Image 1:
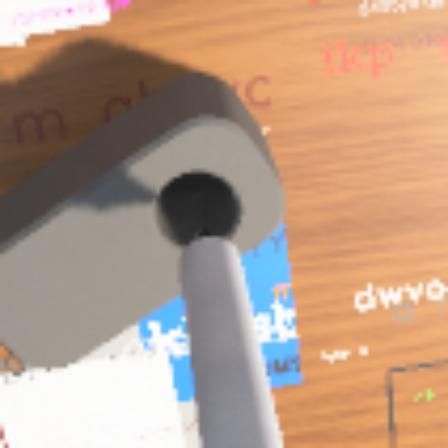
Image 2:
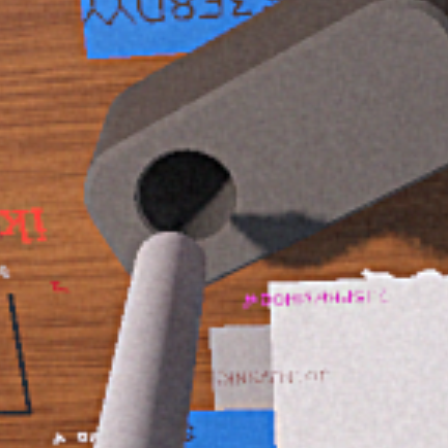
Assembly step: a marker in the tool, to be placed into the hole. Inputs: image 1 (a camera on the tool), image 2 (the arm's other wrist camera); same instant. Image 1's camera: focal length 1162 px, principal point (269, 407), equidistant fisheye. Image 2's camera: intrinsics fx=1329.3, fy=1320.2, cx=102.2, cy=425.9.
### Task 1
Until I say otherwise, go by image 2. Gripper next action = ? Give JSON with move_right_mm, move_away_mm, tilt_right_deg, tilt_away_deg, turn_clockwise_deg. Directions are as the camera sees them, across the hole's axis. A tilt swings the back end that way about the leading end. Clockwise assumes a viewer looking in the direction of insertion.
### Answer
{"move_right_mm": 1.0, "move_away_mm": -0.5, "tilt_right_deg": 0, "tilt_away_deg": 0, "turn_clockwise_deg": 0}
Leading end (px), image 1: (204, 231)
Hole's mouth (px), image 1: (196, 212)
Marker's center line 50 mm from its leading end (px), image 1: (222, 335)
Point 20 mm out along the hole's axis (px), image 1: (201, 246)
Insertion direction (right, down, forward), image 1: [-0.12, -0.54, 0.83]
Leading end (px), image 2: (178, 224)
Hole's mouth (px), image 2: (187, 198)
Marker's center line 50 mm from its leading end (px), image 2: (157, 348)
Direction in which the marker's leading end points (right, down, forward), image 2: [0.12, -0.55, 0.83]
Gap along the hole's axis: 12.1 mm
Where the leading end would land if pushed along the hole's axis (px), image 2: (182, 199)
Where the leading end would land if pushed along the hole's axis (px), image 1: (200, 210)
